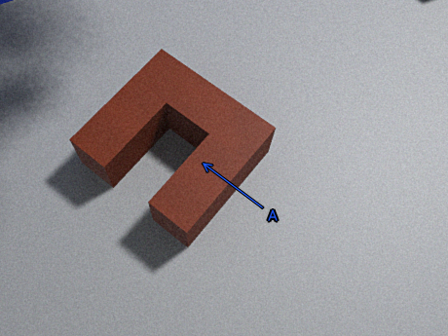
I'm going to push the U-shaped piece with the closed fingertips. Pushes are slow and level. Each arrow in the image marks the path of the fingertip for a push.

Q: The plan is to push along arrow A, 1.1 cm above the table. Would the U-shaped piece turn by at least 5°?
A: No
